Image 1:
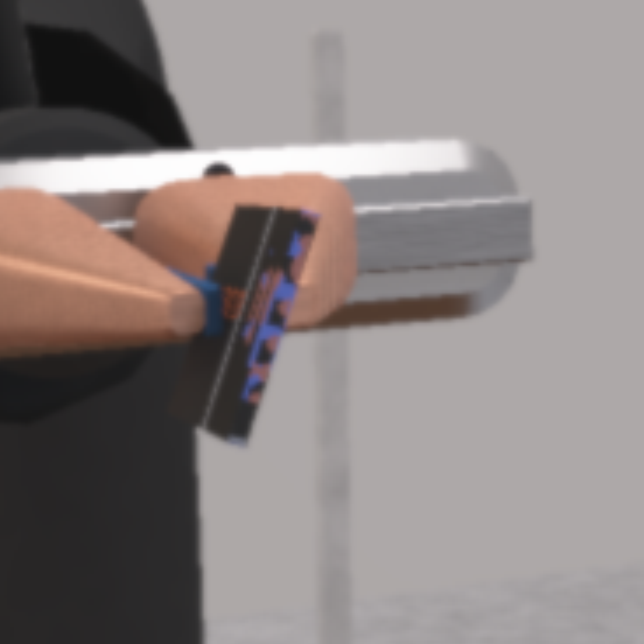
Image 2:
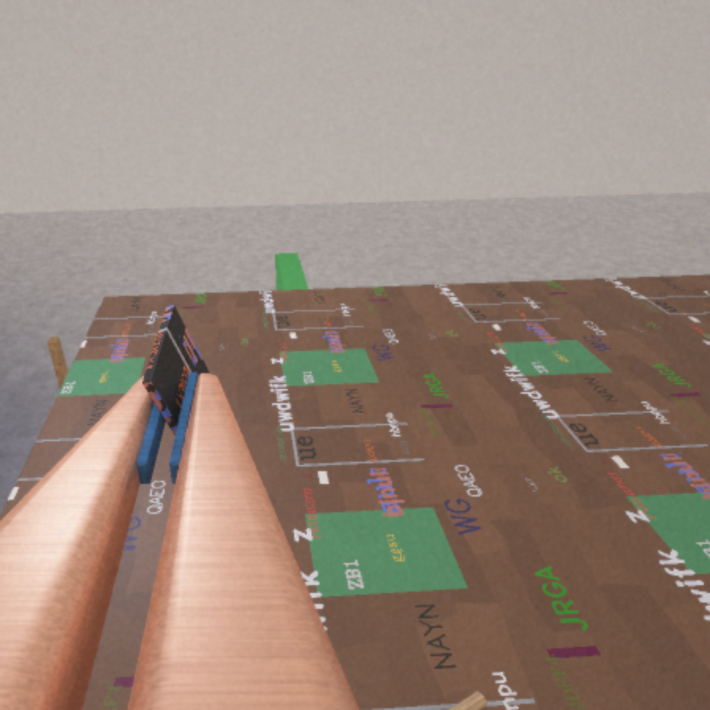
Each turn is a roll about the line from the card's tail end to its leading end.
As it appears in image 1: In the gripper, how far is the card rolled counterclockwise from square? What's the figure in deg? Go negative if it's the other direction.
-20

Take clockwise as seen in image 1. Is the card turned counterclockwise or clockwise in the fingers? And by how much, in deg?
clockwise, 20°
